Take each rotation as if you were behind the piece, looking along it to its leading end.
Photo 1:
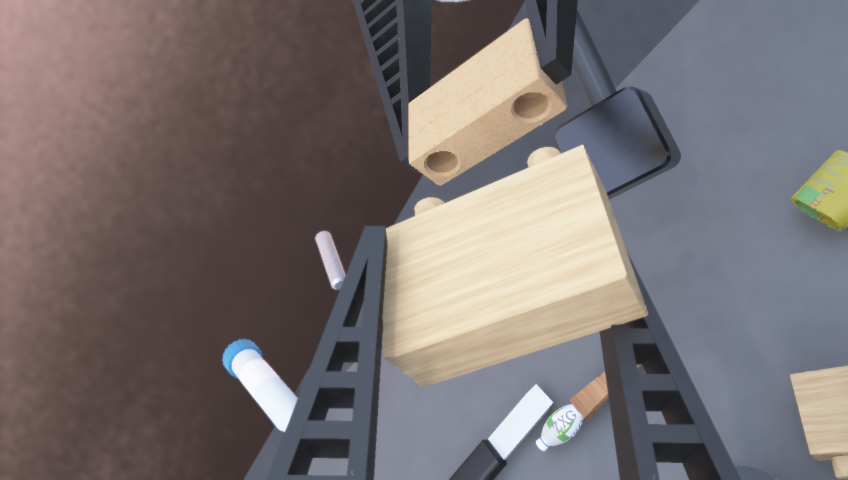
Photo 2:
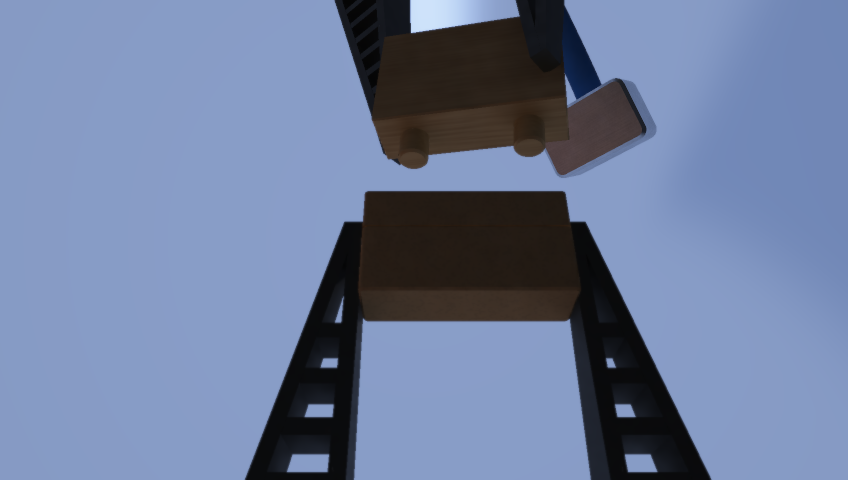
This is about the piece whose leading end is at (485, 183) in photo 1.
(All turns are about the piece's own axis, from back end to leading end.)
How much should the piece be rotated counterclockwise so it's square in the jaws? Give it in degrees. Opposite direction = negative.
-28
